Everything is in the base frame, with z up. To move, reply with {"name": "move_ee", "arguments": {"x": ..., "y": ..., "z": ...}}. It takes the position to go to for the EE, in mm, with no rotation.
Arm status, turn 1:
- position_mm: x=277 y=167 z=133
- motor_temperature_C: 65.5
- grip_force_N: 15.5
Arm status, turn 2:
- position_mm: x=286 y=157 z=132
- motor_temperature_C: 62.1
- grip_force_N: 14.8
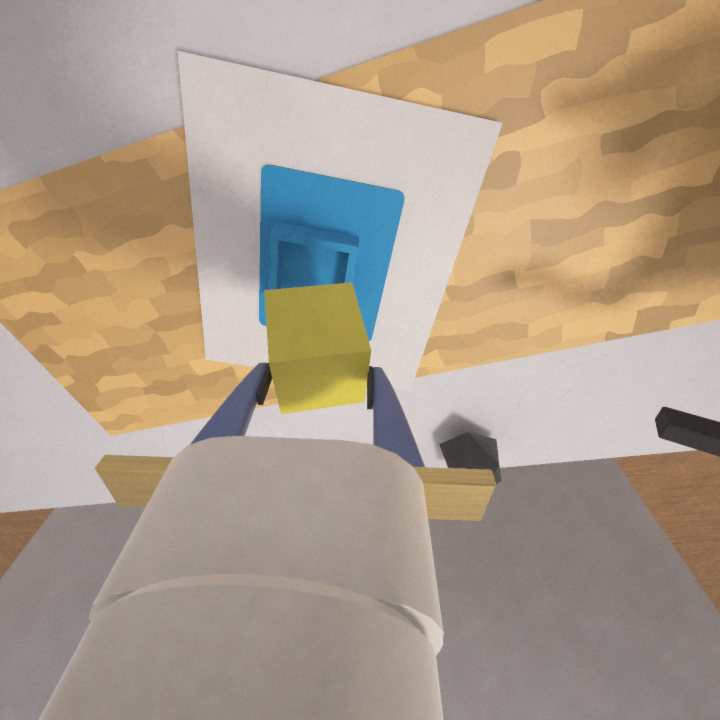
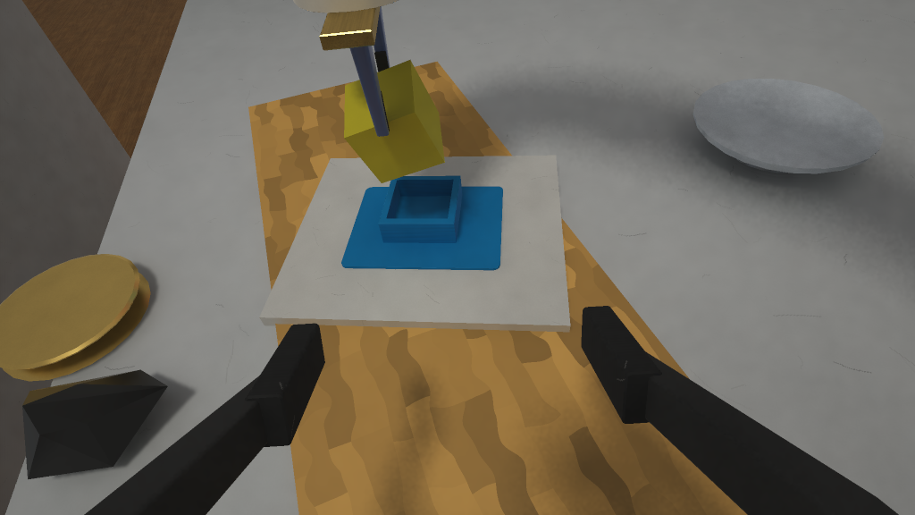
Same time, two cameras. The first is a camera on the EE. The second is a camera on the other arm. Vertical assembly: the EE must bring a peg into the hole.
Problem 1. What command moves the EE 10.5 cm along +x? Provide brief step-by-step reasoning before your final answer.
Now at x=286 y=157 z=132
Move by x=105 y=0 z=0
x: 286 + 105 = 391
y: 157 + 0 = 157
z: 132 + 0 = 132
So: {"name": "move_ee", "arguments": {"x": 391, "y": 157, "z": 132}}
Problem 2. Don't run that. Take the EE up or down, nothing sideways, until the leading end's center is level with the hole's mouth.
{"name": "move_ee", "arguments": {"x": 286, "y": 157, "z": 85}}
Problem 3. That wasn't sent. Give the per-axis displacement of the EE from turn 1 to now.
x=9 y=-10 z=-1
